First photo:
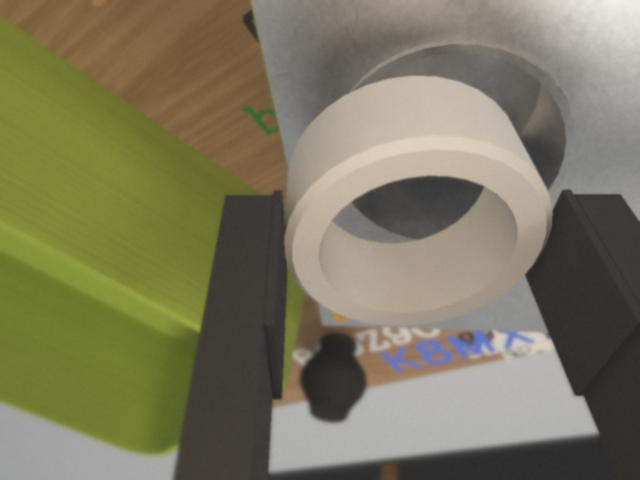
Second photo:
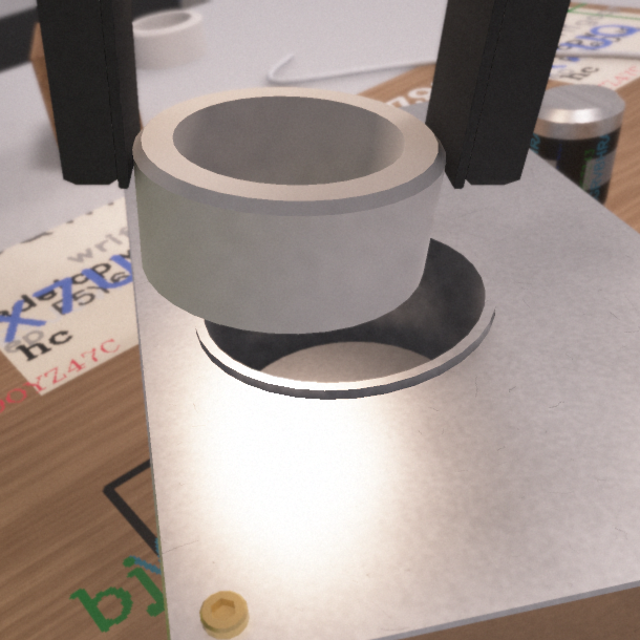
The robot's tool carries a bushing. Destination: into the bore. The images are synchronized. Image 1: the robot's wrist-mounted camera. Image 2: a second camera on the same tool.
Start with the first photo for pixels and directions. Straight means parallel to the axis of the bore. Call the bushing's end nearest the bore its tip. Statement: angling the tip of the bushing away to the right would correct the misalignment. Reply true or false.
true
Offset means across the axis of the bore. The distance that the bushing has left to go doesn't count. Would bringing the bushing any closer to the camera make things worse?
Yes
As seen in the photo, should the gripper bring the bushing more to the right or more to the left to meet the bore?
It should bring it more to the right.
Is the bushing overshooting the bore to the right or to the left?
left
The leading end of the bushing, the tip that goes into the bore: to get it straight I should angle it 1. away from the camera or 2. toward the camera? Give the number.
1
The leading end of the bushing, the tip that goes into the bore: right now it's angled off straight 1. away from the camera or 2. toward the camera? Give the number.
2
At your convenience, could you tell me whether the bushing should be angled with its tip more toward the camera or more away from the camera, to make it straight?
Away
